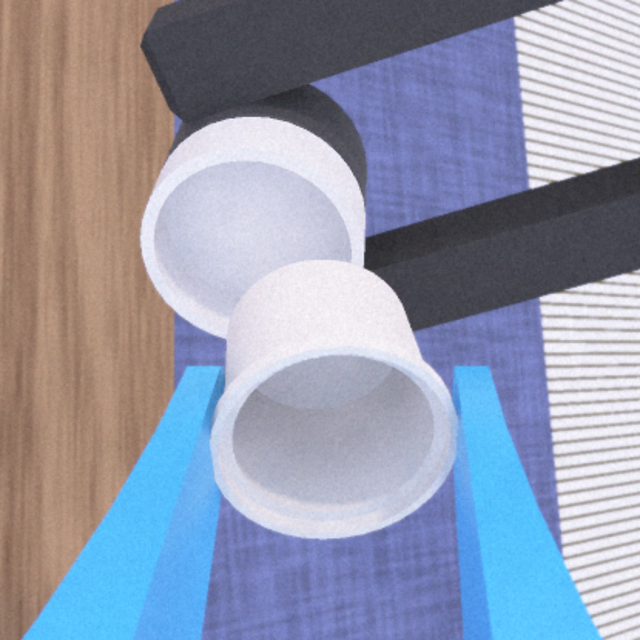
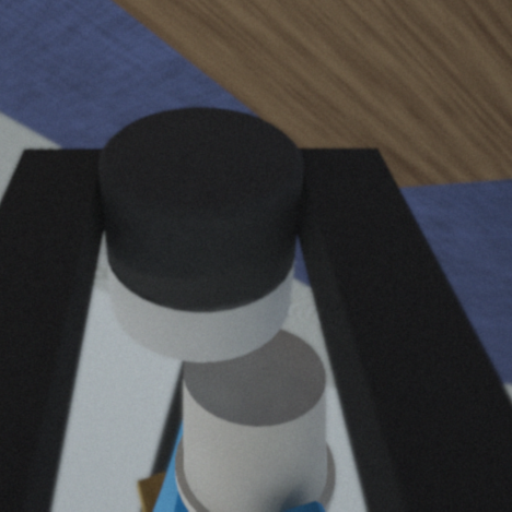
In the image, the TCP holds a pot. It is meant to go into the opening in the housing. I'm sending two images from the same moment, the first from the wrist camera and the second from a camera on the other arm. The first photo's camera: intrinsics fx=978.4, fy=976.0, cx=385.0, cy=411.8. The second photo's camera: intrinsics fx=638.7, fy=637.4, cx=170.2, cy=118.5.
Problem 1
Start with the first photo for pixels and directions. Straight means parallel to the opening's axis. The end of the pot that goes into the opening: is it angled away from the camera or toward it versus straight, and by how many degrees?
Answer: Away from the camera, 2.1°
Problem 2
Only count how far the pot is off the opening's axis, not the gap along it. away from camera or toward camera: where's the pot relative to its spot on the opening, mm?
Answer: away from camera, 4 mm
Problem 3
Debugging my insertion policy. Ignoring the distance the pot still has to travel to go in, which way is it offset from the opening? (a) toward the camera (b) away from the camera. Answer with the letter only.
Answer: b
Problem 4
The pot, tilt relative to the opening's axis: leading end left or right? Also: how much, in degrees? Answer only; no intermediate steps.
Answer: Left, 7.9 degrees
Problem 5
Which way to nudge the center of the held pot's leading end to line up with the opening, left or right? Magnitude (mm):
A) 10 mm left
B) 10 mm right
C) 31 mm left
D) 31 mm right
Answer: A
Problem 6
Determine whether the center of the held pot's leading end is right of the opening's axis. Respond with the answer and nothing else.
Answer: Yes
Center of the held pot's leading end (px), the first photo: [318, 339]
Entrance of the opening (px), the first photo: [253, 253]
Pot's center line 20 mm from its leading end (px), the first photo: [334, 438]
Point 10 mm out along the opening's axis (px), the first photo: [244, 293]
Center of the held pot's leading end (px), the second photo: [253, 369]
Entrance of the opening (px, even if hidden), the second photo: [199, 289]
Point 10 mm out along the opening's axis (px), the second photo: [199, 332]
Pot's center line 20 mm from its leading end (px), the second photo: [254, 460]
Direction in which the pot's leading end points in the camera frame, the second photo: [-0.05, -0.93, -0.35]
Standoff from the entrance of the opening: 11 mm
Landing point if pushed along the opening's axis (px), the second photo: [256, 320]
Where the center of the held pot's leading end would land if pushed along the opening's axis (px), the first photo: [322, 293]
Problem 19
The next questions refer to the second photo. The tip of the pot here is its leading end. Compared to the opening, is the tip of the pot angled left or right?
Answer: Left.
